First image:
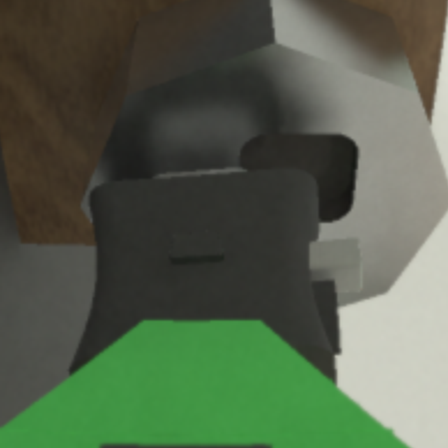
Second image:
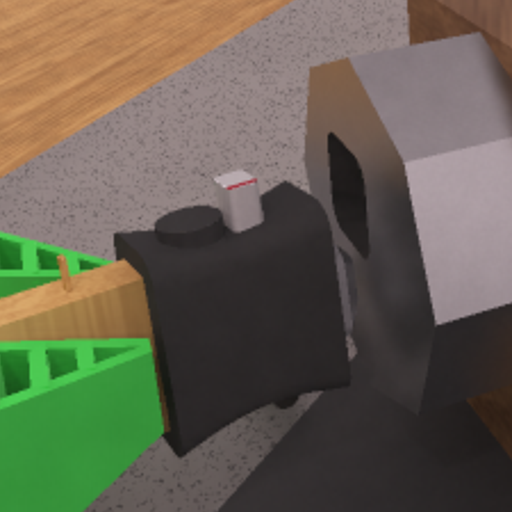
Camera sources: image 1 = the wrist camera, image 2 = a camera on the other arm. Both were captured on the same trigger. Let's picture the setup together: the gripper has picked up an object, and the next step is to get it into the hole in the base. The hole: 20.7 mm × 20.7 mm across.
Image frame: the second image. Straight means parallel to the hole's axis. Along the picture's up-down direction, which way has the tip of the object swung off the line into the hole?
Upward

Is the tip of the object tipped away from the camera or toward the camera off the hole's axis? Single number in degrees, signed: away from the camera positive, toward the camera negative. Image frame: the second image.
7.4

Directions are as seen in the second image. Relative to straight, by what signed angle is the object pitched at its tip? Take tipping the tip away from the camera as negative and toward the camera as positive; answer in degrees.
-7.4°

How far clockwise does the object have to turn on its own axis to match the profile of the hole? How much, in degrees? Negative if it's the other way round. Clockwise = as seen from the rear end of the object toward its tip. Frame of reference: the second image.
6.4

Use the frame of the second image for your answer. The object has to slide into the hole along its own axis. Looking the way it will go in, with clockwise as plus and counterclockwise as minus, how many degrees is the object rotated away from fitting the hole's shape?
-6.4°

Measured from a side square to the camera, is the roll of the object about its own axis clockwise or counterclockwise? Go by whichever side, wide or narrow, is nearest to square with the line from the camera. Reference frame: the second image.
clockwise

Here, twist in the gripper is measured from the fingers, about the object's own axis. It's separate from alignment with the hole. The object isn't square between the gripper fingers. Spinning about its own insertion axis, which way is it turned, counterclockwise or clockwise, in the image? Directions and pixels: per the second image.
counterclockwise

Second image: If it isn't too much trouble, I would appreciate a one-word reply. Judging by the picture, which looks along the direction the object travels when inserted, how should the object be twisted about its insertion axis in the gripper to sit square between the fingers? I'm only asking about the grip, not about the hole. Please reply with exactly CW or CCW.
CW

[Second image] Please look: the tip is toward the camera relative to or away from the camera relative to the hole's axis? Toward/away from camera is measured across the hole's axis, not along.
away
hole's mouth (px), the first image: (298, 180)
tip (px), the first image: (206, 191)
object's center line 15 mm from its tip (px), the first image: (206, 261)
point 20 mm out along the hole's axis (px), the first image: (307, 261)
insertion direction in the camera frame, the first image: [-0.04, -0.50, 0.87]
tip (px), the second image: (342, 273)
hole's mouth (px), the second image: (347, 194)
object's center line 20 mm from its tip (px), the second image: (245, 308)
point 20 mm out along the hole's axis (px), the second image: (243, 219)
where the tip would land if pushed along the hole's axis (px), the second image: (354, 270)
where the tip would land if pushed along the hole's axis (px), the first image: (206, 182)

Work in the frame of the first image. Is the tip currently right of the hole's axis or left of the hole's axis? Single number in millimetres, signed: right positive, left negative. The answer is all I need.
-16.1

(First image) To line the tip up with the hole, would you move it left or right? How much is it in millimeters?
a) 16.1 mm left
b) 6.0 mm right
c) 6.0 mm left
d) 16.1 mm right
d
